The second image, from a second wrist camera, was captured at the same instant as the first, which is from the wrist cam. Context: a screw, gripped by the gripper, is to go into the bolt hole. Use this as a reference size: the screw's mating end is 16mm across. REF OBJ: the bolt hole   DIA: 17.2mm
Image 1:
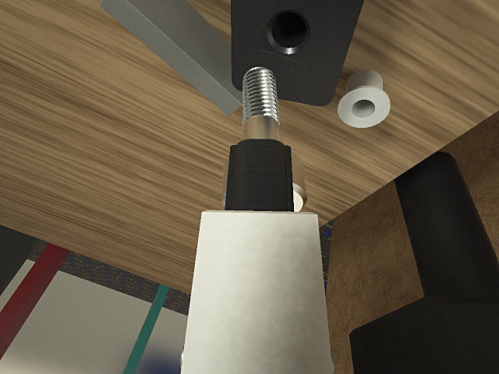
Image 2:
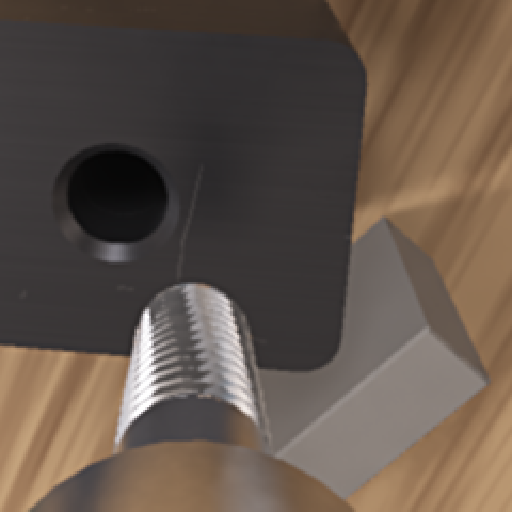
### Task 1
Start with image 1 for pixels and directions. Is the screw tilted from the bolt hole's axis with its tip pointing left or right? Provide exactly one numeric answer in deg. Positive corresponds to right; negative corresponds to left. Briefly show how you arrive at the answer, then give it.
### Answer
Tip at (259, 79)
30 mm back along its center line: (261, 124)
If it were straight, that would be at (243, 120)
The difference has a component of 18.0 px right
At about 2.34 px/mm, that's 18.0 / 2.34 = 7.7 mm
Its rear end leans asin(7.7 / 30) = 15° that way, so its tip points left
Answer: -15
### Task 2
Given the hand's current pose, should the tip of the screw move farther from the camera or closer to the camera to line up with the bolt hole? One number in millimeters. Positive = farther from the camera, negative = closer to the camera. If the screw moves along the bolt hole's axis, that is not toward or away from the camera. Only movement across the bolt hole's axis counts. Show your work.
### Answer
Image 1: tip at (259, 79), bolt hole at (288, 32)
Image 2: tip at (192, 338), bolt hole at (115, 203)
Let g be the gap along the axis, d the offset away from image 1's camera, and s the offset to the right in image 1
s ≈ -5.3 mm
In image 1 it looks 23.2 mm out along the axis: 0.46 g + 0.89 d + 0.03 s = 23.2
In image 2 it looks 16.0 mm across the axis (right is positive): 1.0 d - 0.04 s = 16.0
Solving: g = 20.2 mm, d = 15.8 mm
Answer: -15.8
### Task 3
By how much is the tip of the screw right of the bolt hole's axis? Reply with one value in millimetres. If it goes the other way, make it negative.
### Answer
-5.3
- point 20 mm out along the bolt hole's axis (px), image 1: (280, 55)
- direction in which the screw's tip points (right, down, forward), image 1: [-0.01, -0.84, 0.55]
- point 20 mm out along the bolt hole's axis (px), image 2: (92, 271)
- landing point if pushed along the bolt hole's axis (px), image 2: (199, 258)
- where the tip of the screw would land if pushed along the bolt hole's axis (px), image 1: (267, 57)
